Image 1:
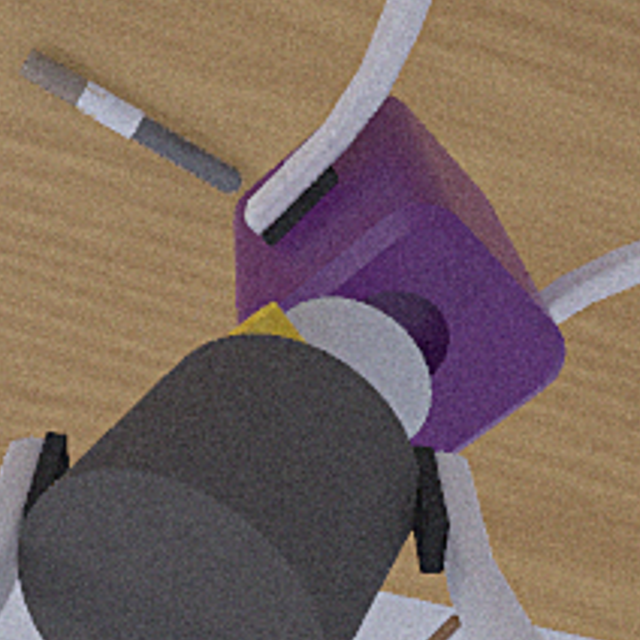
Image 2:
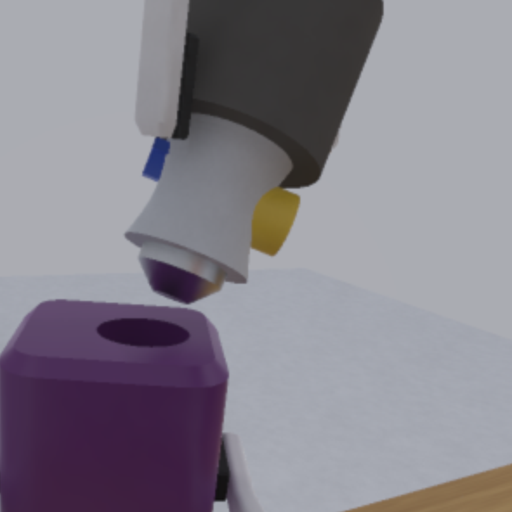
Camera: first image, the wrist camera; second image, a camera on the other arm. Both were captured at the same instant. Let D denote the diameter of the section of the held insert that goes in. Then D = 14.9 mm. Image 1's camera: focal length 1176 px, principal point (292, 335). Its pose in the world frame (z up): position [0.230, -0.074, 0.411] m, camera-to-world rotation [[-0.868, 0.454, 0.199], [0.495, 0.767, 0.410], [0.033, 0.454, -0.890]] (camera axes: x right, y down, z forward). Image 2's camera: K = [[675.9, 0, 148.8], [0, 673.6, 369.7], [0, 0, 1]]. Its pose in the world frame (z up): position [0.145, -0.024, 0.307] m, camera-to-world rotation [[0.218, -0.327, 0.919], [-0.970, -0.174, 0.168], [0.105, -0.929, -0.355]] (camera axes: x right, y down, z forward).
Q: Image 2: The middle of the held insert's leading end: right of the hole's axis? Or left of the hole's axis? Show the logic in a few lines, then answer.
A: Tip at (170, 297), hole at (143, 331)
Gap along the axis ≈ 5.6 mm
Pushed straight in, it lands at (167, 329)
Its miss has a component of 24.3 px right
Scale that way ≈ 5.98 px/mm
Offset = 24.3 / 5.98 = 4.1 mm
Final answer: right

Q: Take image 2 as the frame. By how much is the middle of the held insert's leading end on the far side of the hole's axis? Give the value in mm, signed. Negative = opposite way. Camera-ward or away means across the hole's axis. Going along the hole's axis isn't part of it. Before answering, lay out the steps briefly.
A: Image 2: tip at (170, 297), hole at (143, 331)
Image 1: tip at (363, 354), hole at (391, 342)
Let g be the gap along the axis, d the offset away from image 2's camera, and s the offset to the right in image 2
s ≈ 4.1 mm
In image 2 it looks 6.0 mm out along the axis: 0.95 g + 0.3 d - 0.01 s = 6.0
In image 1 it looks -3.8 mm across the axis (right is positive): -0.91 d - 0.42 s = -3.8
Solving: g = 5.6 mm, d = 2.3 mm
Final answer: 2.3

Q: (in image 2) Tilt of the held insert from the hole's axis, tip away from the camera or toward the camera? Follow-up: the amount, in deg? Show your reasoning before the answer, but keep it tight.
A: If it were straight, the held insert would be seen about 75° from end-on
It's seen about 95° from end-on
Its tail end leans 95 - 75 = 20° away from the camera, so its tip points toward the camera
Final answer: 20° toward

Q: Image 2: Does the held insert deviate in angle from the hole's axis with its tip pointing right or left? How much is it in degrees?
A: 17° left
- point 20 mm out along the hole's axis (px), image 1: (414, 425)
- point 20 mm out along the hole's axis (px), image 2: (151, 209)
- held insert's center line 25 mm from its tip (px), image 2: (225, 156)
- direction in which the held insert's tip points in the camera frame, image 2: [-0.36, 0.93, 0.02]
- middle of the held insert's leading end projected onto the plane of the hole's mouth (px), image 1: (359, 333)

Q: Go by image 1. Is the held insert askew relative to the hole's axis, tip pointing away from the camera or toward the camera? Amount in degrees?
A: 8° away

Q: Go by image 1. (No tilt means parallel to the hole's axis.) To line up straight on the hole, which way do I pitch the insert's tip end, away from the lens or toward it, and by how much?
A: Toward the lens, 8°

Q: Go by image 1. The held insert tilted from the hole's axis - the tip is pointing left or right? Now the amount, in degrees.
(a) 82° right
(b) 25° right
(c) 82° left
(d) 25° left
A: b

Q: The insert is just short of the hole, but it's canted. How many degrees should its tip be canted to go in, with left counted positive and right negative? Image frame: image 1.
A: +25°
